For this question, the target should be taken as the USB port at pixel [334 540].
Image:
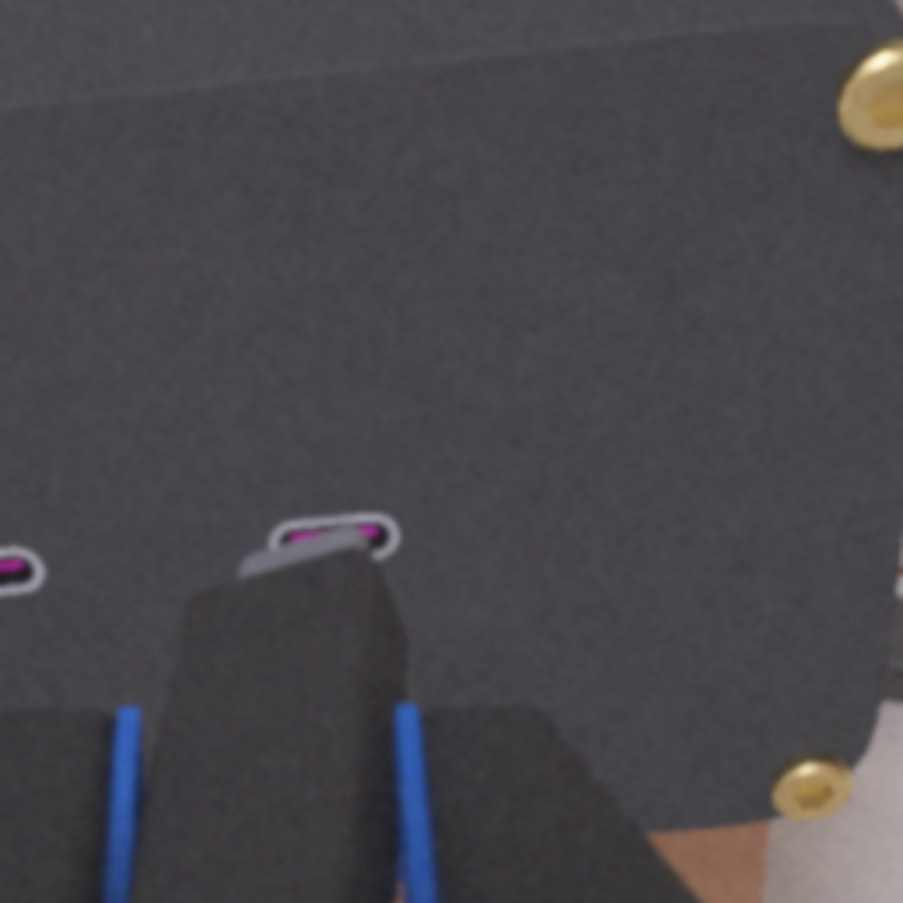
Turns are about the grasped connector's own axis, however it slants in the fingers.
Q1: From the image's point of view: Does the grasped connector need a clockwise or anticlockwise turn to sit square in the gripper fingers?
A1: Clockwise
